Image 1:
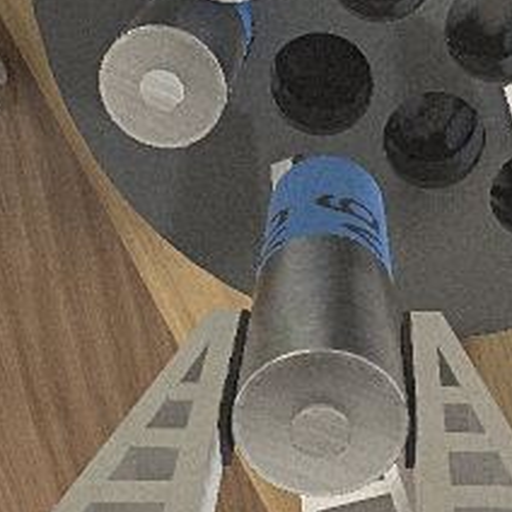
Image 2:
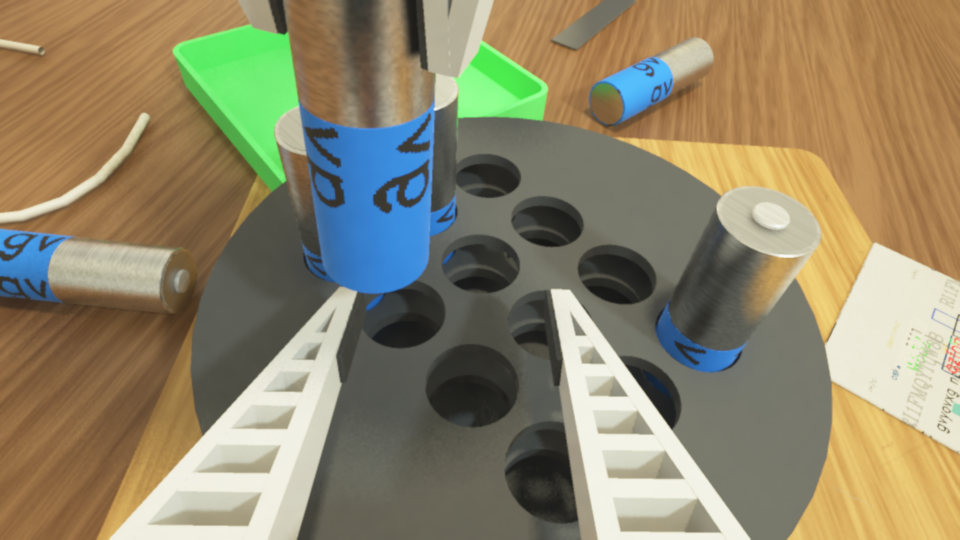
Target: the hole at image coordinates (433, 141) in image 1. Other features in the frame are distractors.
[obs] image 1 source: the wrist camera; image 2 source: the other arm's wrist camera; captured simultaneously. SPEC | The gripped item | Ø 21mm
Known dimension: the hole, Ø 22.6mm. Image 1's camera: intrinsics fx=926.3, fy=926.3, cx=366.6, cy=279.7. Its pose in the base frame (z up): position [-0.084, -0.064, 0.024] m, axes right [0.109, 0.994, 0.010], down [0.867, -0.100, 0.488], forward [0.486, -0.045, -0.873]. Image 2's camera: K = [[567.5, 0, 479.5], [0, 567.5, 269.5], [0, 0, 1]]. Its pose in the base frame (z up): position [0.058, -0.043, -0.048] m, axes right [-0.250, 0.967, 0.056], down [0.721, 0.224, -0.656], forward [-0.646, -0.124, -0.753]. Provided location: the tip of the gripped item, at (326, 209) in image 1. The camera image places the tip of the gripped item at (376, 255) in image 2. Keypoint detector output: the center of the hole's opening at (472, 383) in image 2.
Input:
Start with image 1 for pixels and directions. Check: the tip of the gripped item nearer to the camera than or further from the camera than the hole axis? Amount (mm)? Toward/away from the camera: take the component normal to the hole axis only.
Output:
Nearer, 1.8 mm
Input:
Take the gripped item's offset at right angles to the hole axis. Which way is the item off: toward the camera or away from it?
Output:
Toward the camera, 1.8 mm.
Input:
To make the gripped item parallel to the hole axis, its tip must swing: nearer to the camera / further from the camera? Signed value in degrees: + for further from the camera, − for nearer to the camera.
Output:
-3
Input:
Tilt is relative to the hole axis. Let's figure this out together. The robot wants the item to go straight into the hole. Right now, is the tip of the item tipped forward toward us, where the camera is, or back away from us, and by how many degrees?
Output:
Back away from us, 3 degrees.
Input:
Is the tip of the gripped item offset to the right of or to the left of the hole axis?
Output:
Left
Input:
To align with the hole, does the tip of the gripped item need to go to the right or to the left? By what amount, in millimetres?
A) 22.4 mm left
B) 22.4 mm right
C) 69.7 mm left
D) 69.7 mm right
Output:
B
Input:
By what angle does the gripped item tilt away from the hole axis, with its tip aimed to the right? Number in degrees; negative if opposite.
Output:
-1
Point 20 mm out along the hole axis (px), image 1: (441, 177)
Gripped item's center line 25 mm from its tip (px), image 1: (325, 266)
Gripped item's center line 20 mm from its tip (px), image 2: (371, 174)
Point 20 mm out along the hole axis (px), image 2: (476, 336)
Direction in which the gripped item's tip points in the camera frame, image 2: [-0.09, 0.69, 0.72]
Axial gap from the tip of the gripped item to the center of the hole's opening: 35.4 mm
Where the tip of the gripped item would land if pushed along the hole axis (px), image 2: (387, 351)
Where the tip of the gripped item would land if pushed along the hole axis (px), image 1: (331, 141)
